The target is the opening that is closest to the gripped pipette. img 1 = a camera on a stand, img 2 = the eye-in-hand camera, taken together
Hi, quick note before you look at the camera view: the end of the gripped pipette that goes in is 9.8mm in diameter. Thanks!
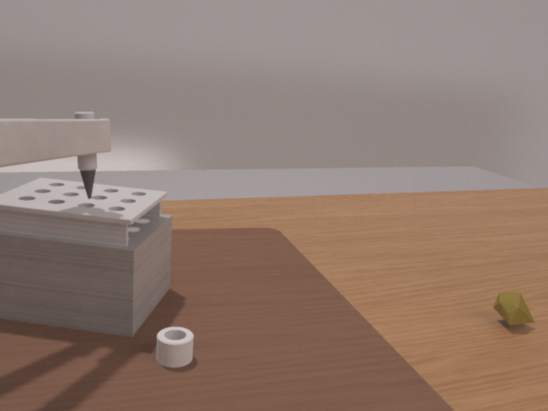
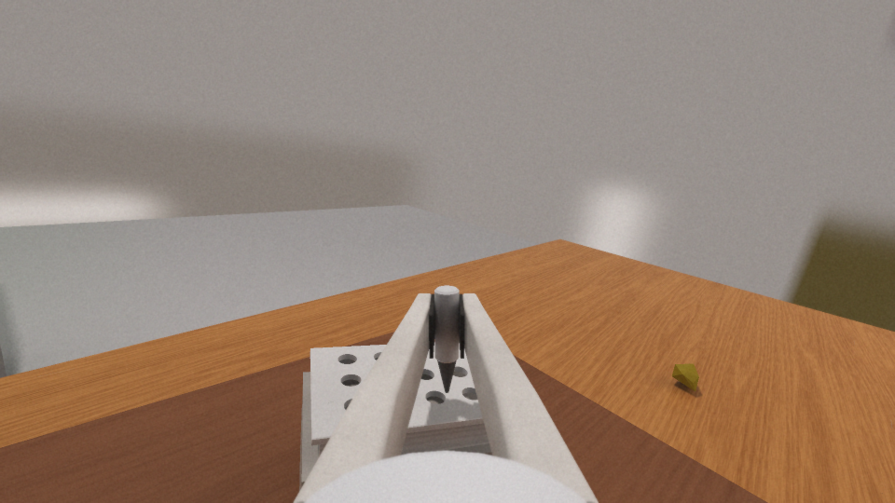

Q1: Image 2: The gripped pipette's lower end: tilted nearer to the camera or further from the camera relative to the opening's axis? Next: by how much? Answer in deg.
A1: 3 degrees nearer

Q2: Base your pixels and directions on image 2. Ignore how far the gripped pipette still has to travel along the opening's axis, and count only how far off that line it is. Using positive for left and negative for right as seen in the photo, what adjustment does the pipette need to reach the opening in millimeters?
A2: +5.2 mm

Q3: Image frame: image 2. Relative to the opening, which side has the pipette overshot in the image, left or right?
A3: Right

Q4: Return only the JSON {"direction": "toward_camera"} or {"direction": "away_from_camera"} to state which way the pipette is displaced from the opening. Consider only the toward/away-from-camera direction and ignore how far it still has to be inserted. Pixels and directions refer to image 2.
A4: {"direction": "toward_camera"}

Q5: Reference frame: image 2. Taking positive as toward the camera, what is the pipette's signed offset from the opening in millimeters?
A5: +2.3 mm
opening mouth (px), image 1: [86, 205]
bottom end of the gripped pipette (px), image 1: [89, 198]
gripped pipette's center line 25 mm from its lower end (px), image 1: [87, 158]
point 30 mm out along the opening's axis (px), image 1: [86, 158]
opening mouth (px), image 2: [435, 397]
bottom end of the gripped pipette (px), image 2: [446, 391]
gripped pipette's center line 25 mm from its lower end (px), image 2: [446, 345]
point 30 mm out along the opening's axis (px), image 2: [443, 344]
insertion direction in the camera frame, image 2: [-0.13, 0.95, 0.27]
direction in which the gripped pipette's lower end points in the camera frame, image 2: [0.00, 0.98, 0.22]
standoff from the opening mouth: 5.8 mm
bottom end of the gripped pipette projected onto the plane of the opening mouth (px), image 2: [445, 401]
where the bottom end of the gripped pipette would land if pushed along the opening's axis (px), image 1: [89, 207]

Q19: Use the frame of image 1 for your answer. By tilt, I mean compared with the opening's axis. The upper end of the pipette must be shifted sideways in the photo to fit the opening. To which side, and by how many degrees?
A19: Right, 3°

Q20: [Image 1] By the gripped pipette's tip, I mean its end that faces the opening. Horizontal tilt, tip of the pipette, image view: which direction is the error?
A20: Right
